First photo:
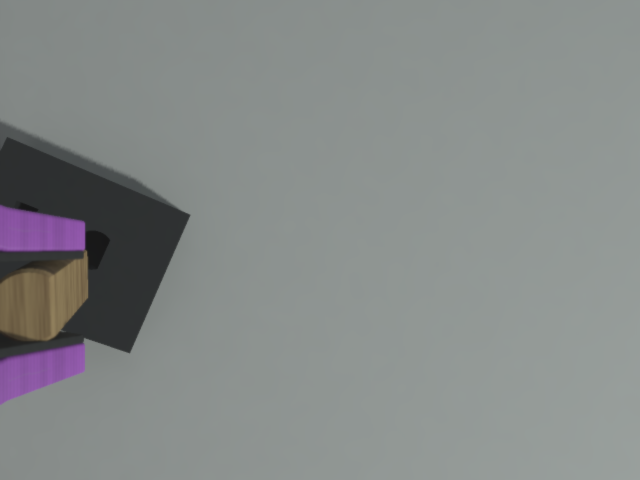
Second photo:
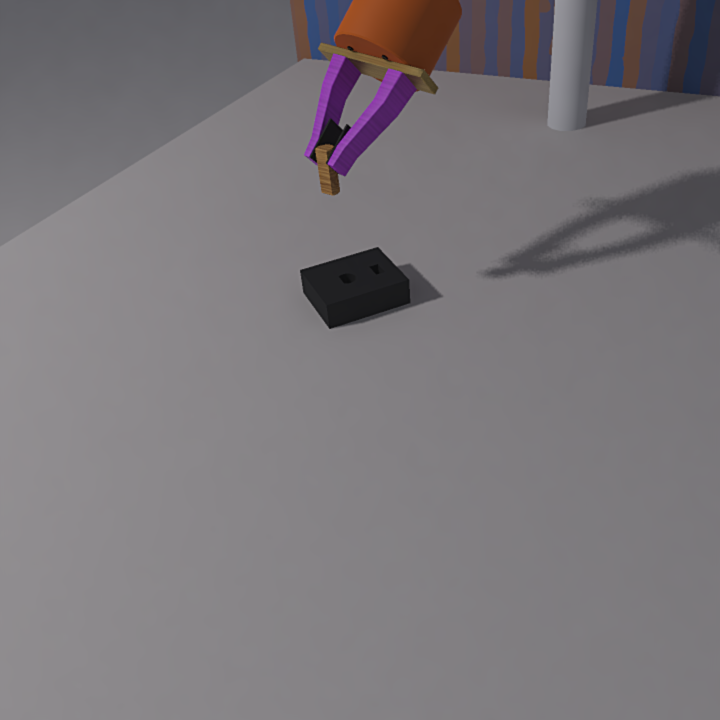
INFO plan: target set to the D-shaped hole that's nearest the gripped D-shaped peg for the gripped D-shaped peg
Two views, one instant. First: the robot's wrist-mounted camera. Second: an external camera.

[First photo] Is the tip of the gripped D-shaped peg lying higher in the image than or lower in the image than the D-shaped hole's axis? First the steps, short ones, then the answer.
Tip at (70, 274), D-shaped hole at (92, 250)
Gap along the axis ≈ 78.4 mm
Pushed straight in, it lands at (105, 254)
Its miss has a component of 4.7 px down in the image
Scale that way ≈ 2.54 px/mm
Offset = 4.7 / 2.54 = 1.9 mm
Final answer: Lower
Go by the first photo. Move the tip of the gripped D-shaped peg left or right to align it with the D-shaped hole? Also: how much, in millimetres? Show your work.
Tip at (70, 274), D-shaped hole at (92, 250)
Gap along the axis ≈ 78.4 mm
Pushed straight in, it lands at (105, 254)
Its miss has a component of 13.0 px right
Scale that way ≈ 2.74 px/mm
Offset = 13.0 / 2.74 = 4.7 mm
Final answer: 4.7 mm left
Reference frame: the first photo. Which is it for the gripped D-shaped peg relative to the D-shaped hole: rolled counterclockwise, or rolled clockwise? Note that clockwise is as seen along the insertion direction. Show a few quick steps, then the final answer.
Across its tip, its midline runs from (69, 248) to (71, 299)
Matched to the D-shaped hole, that would run from (80, 250) to (60, 297)
So it's rolled about 23° counterclockwise
Final answer: Counterclockwise
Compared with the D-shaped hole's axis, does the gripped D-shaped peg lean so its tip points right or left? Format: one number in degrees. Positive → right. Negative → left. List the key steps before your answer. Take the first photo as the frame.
Tip at (70, 274)
30 mm back along its center line: (37, 301)
If it were straight, that would be at (43, 288)
The difference has a component of 7.0 px left
At about 5.63 px/mm, that's 7.0 / 5.63 = 1.2 mm
Its rear end leans asin(1.2 / 30) = 2° that way, so its tip points right
Final answer: 2
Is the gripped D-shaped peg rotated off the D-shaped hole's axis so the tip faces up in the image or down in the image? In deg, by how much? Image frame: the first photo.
5° up
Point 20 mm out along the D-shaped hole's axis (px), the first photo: (84, 253)
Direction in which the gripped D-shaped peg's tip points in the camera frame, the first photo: [-0.24, -0.11, 0.96]
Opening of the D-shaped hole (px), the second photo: (346, 278)
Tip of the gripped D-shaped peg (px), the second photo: (330, 192)
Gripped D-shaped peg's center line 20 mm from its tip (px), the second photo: (327, 167)
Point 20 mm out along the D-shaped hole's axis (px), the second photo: (344, 257)
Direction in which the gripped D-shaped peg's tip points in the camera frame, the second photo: [0.11, 0.83, 0.55]
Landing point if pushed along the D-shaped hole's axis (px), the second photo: (340, 280)
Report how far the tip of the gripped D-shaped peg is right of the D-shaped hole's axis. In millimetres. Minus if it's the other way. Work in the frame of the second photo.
-4.7
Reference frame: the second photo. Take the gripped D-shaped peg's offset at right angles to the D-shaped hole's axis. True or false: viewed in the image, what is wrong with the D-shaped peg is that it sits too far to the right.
False
